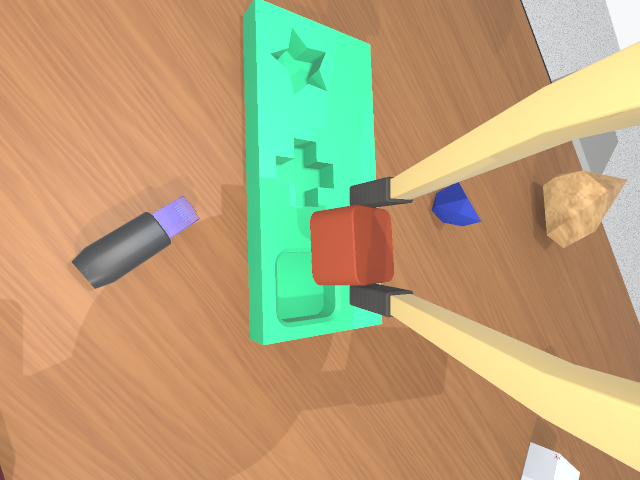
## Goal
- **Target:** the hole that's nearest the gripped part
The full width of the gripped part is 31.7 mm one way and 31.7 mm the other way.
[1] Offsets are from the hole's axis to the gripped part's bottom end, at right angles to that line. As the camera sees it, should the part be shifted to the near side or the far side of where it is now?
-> the near side

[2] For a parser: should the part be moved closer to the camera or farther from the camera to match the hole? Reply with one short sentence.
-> It should be moved closer to the camera.

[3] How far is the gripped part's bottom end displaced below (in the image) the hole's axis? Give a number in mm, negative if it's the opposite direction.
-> -18

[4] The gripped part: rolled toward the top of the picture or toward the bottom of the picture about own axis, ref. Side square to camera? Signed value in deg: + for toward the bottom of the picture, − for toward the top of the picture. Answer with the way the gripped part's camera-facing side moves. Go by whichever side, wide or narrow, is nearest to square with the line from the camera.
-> -3

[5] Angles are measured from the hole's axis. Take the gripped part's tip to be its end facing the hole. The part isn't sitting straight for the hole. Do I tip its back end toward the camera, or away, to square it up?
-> Toward

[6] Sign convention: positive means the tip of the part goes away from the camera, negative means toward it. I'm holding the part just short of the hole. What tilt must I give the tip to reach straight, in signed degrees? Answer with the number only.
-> 17

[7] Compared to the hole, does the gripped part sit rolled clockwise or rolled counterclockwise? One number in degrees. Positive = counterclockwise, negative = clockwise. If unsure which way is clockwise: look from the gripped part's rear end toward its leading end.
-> 0

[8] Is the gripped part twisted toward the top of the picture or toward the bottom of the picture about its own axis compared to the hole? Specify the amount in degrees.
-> 0 deg
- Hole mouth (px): [309, 285]
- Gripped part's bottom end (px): [333, 248]
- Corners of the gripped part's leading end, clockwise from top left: [309, 211], [350, 216], [353, 280], [312, 284]
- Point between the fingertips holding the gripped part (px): [361, 245]
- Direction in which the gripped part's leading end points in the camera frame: [-0.77, 0.08, 0.63]
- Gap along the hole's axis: 17 mm
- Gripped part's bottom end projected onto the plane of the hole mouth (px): [313, 249]
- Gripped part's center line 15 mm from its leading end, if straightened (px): [354, 246]
